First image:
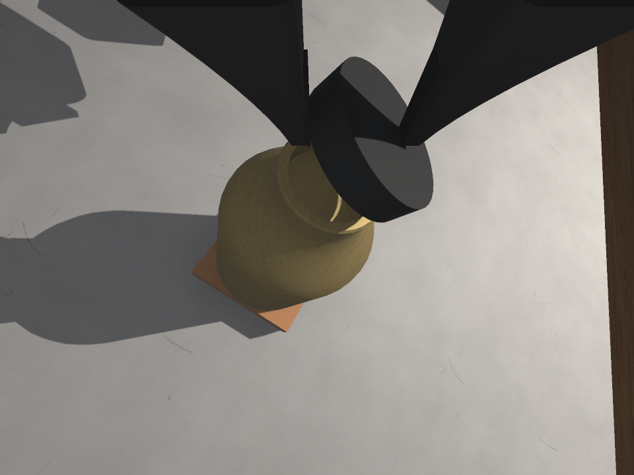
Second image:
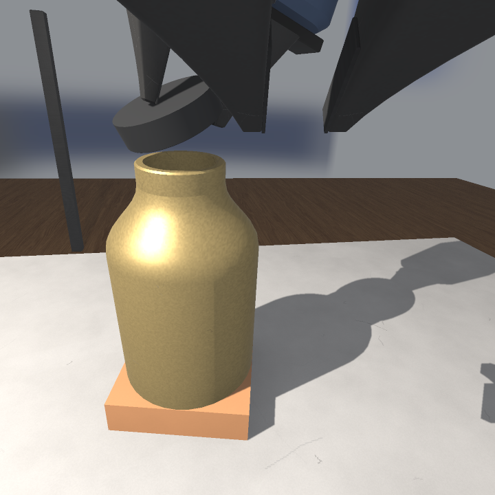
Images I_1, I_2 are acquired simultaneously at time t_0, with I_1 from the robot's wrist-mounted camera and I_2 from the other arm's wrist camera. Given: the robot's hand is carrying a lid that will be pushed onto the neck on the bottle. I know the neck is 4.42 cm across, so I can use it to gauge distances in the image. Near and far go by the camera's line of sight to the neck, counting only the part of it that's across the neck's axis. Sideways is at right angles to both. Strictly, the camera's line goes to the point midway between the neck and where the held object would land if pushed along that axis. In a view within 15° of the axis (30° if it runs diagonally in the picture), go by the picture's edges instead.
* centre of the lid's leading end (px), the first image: (360, 153)
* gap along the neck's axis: 17 mm
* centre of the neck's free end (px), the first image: (335, 177)
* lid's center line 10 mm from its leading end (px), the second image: (164, 104)
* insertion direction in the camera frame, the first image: [-0.33, 0.29, 0.90]

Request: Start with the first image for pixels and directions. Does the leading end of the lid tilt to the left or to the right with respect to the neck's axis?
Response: left

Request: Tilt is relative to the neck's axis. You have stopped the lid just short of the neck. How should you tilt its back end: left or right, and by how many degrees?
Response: Left, 18°
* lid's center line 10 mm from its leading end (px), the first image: (387, 137)
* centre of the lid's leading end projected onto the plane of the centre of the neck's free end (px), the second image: (176, 160)
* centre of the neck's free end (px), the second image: (180, 160)

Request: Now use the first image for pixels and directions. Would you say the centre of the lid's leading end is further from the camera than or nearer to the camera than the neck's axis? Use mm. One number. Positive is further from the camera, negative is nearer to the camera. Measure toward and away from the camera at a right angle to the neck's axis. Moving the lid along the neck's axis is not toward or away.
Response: 1

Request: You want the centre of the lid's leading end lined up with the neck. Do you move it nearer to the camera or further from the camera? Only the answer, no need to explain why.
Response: nearer

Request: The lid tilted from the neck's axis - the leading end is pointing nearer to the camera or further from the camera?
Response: nearer

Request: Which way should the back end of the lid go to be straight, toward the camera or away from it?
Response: Toward the camera, by 18°.
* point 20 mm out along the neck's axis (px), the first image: (359, 146)
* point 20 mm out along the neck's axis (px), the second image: (178, 117)
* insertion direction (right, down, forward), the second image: [-0.04, 0.89, 0.46]
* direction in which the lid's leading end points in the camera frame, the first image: [-0.69, 0.28, 0.67]
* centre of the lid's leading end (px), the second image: (174, 124)
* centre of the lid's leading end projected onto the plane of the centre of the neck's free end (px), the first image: (340, 177)

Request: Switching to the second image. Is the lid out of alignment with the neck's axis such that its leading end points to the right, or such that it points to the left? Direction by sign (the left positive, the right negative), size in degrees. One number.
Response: -22
